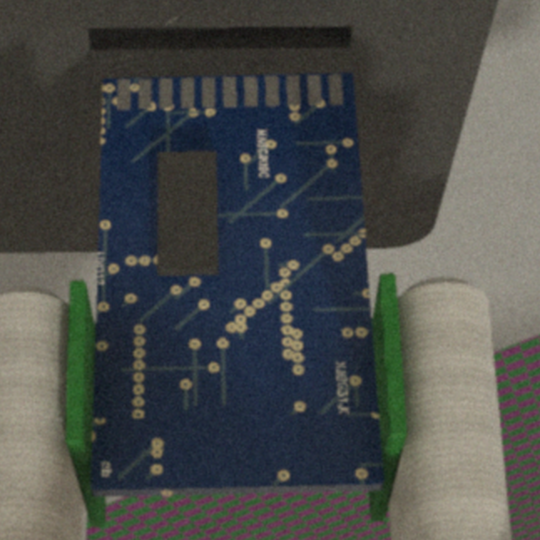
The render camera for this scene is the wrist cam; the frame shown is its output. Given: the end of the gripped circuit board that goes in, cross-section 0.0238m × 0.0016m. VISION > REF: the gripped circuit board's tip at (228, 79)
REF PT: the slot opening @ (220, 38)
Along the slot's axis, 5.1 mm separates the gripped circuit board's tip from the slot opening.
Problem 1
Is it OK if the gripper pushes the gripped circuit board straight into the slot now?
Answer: Not yet. Swing the gripped circuit board's tail end 4° away from the viewer, pivoting on its tip. Roll it 2° clockwise, as seen from its tail end. Then slide it straight in.
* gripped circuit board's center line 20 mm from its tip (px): (232, 252)
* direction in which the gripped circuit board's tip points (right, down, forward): [-0.02, -0.87, 0.50]
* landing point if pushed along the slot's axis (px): (226, 36)
